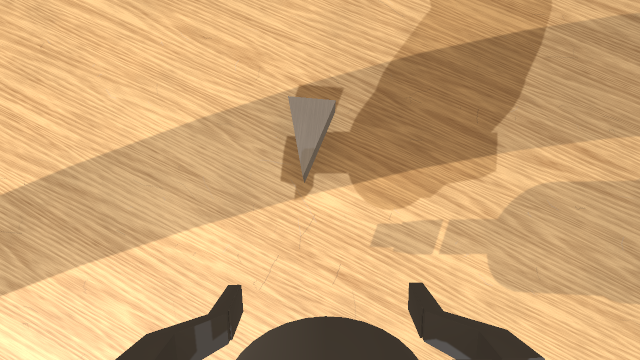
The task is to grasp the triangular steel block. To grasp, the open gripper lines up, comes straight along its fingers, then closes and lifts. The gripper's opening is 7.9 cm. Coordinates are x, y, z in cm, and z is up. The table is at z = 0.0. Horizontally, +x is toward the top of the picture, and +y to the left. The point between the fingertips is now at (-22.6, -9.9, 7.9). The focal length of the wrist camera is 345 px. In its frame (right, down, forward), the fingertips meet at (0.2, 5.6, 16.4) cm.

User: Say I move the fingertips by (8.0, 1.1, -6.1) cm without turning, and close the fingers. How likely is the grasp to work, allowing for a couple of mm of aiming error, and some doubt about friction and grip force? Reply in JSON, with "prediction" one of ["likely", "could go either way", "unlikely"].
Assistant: {"prediction": "could go either way"}

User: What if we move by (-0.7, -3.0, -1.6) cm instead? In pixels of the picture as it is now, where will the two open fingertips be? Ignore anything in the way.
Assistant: (306, 309) and (460, 307)

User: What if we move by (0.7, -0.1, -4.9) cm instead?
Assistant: (263, 277) and (390, 275)
